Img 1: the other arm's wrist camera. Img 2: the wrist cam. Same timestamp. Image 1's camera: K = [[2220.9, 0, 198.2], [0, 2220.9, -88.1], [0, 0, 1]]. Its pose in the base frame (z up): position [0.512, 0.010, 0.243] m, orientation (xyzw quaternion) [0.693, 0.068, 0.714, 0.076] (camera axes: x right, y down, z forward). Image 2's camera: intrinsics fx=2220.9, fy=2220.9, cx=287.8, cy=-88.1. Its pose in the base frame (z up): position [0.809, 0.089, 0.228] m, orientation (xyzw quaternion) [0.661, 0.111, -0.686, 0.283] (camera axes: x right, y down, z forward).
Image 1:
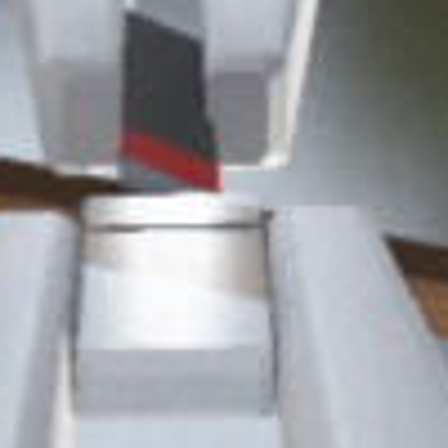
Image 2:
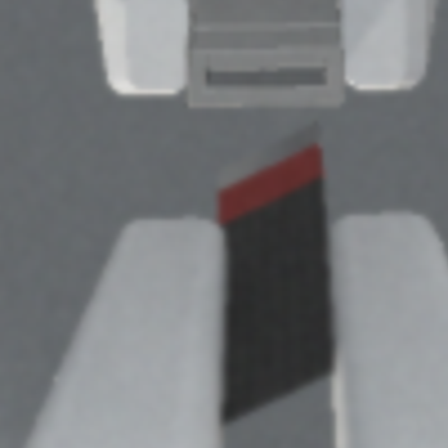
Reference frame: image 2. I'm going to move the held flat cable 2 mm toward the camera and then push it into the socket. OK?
Not yet. Turn the held flat cable 26 degrees clockwise, as seen from its back end. Then make that move, and slide it straight in.
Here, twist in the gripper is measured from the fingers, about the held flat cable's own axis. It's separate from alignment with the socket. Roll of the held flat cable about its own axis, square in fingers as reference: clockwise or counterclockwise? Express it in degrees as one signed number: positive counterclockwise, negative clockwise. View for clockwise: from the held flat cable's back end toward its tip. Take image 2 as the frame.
26
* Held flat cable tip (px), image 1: (171, 202)
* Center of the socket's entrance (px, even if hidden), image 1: (174, 225)
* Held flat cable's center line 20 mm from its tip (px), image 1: (168, 102)
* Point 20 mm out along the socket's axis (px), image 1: (173, 118)
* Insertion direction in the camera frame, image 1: [0.01, 0.29, -0.96]
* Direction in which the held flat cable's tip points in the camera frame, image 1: [0.02, 0.29, -0.96]
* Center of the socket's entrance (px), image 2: (265, 79)
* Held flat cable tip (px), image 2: (269, 149)
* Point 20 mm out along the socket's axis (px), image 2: (264, 180)
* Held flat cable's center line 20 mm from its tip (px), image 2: (271, 263)
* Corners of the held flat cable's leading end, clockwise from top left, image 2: (218, 170), (316, 121), (320, 128), (222, 176)
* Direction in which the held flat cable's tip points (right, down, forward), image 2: [-0.02, -0.28, 0.96]
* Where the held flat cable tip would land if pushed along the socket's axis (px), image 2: (269, 105)
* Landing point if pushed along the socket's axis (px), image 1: (171, 254)
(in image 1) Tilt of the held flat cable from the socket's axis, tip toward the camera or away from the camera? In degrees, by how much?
0 degrees
